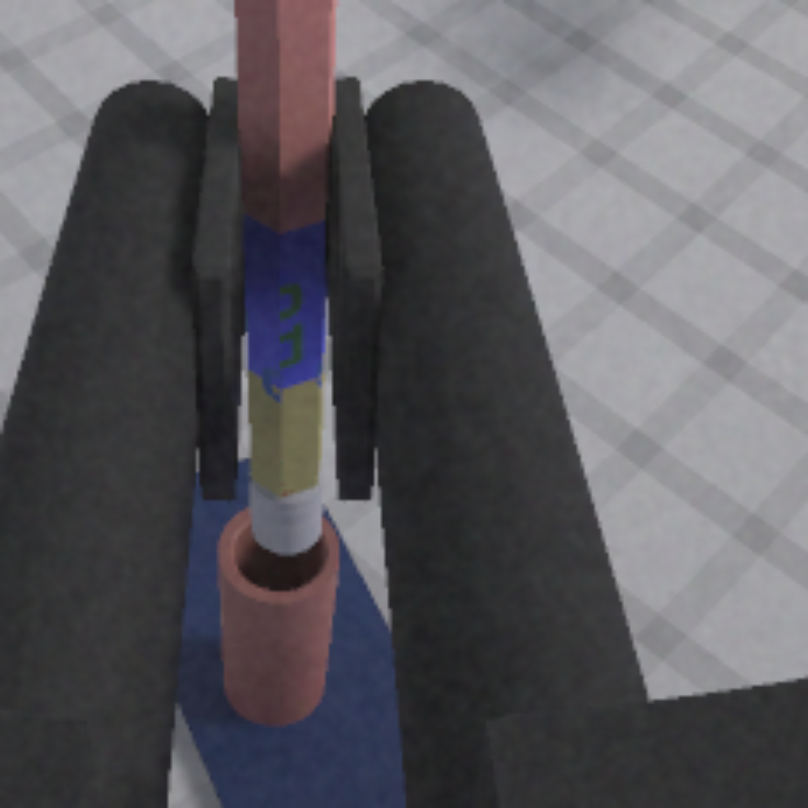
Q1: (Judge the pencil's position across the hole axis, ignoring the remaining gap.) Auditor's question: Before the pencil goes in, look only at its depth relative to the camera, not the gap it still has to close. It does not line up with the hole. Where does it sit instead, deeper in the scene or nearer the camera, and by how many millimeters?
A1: Nearer the camera, 8 mm
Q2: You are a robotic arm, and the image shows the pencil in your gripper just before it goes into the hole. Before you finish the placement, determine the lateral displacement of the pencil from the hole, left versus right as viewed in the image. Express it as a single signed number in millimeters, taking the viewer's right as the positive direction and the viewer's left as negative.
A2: +1 mm
